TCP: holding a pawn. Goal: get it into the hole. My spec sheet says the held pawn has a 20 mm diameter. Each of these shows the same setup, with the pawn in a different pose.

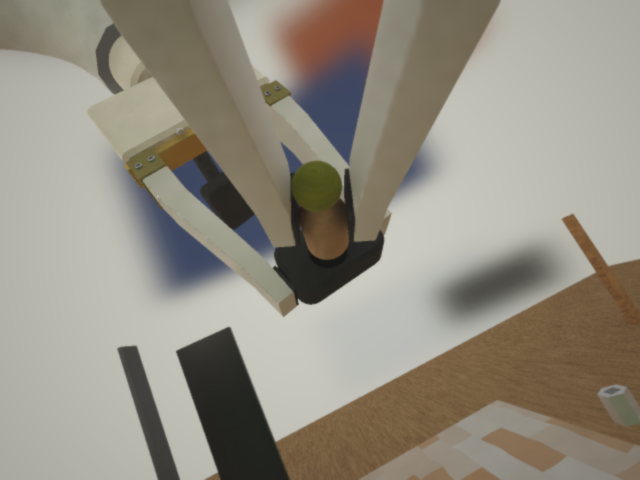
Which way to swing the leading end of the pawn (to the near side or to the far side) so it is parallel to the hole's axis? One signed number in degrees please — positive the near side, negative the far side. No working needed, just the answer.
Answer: 7

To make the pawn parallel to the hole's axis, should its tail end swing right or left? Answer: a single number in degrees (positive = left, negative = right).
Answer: -3
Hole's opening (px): (328, 250)

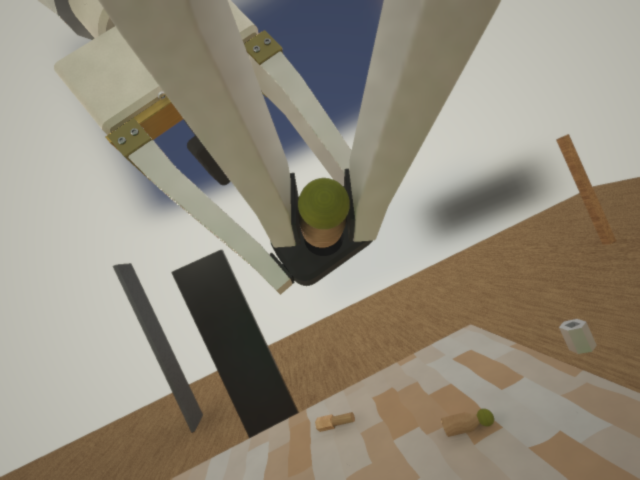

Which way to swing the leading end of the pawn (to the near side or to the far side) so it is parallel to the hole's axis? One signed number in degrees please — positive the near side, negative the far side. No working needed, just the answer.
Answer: 10

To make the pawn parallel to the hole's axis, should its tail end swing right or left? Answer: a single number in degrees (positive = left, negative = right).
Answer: 1
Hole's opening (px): (323, 236)

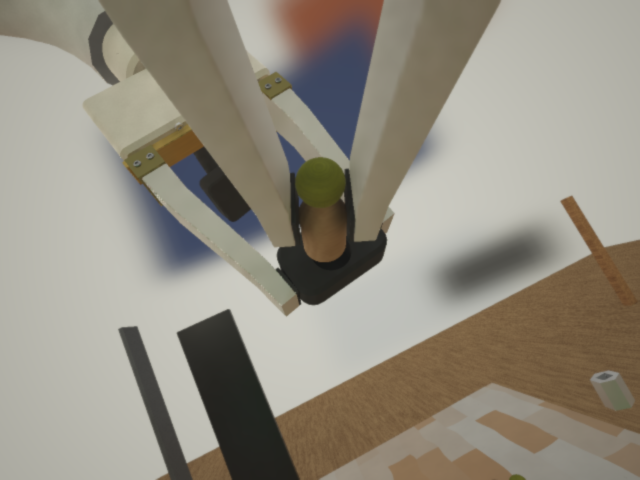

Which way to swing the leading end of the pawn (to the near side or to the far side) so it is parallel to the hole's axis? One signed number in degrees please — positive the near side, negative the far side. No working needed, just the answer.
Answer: 0

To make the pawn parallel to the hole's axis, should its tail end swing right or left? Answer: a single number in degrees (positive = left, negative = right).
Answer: 0
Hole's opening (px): (331, 251)

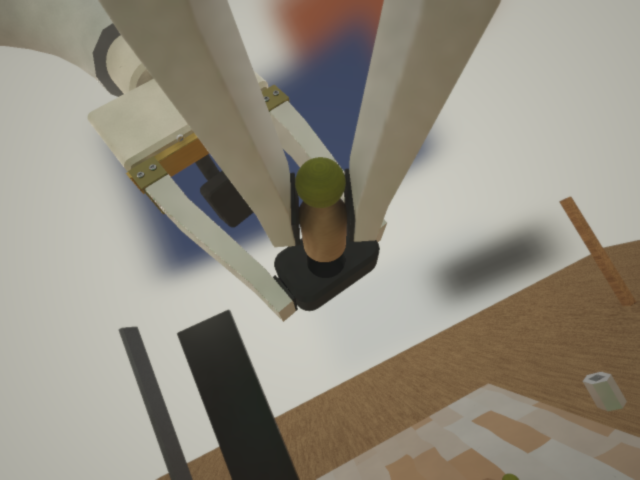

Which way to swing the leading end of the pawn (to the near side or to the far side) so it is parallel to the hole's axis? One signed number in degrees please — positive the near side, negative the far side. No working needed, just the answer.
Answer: 0

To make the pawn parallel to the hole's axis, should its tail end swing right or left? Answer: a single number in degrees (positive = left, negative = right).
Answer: 0
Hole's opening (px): (325, 260)

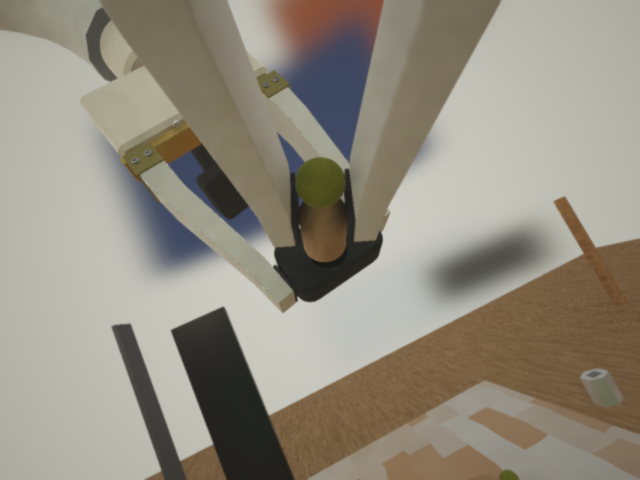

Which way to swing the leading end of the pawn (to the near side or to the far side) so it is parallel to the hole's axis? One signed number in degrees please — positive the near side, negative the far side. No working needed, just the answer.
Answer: 0

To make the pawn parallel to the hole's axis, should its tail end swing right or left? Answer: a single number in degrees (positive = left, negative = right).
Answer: -1
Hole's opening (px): (327, 249)

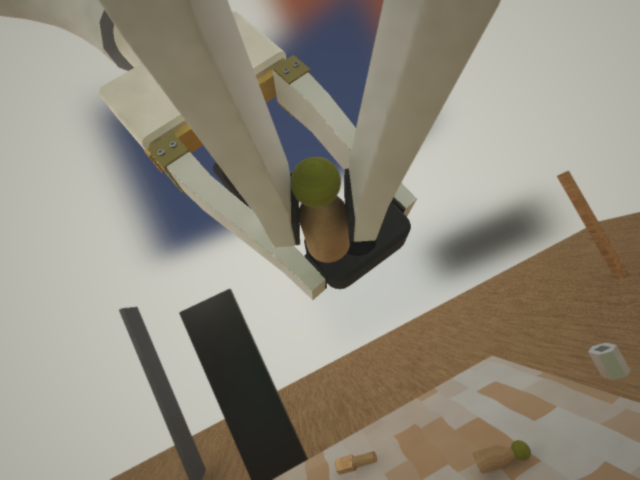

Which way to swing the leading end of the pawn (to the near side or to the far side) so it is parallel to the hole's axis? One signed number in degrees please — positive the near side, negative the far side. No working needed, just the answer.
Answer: -4

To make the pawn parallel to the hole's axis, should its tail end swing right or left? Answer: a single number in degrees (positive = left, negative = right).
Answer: -5
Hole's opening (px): (357, 237)

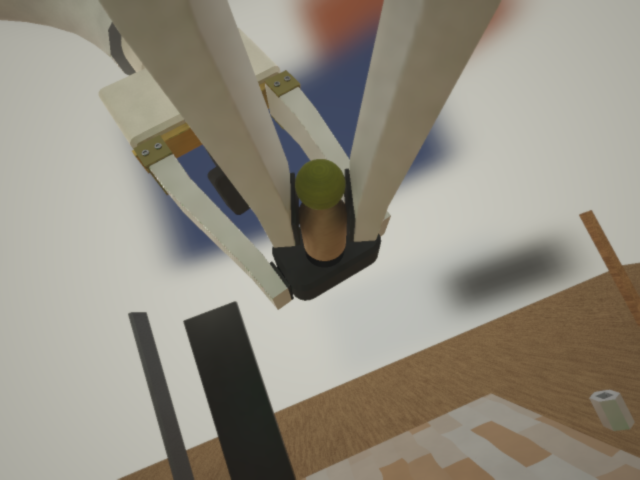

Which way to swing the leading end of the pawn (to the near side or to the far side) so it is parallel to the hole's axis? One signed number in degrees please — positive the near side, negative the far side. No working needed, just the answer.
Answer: 2

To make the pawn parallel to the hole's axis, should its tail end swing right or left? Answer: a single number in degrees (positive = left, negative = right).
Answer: 0
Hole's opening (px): (324, 249)

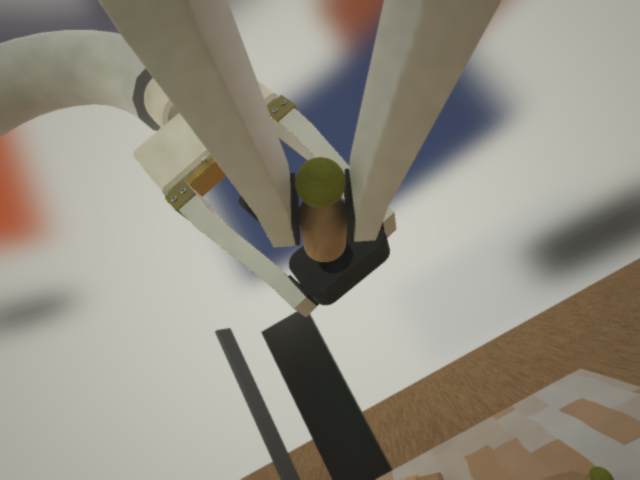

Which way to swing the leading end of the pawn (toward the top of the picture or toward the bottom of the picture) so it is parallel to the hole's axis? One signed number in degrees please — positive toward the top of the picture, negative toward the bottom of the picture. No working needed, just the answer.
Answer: 1

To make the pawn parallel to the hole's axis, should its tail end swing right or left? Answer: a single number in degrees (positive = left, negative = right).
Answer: 14
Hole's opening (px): (334, 255)
